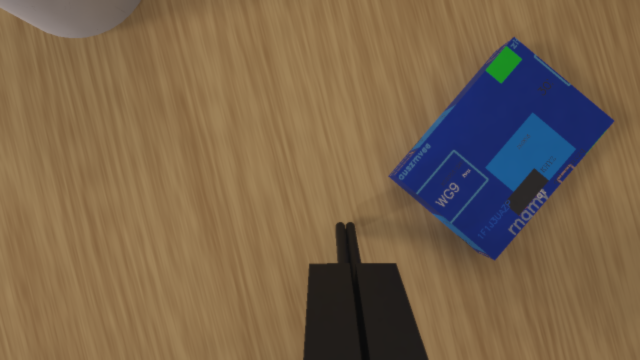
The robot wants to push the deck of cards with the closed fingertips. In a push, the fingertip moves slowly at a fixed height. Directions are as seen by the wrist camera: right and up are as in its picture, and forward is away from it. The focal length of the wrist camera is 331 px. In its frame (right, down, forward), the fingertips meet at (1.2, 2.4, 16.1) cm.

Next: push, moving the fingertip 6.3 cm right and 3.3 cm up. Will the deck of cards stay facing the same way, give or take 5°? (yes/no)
yes

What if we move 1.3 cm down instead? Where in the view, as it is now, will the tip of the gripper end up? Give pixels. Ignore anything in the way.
(344, 255)

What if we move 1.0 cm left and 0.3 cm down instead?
(323, 234)
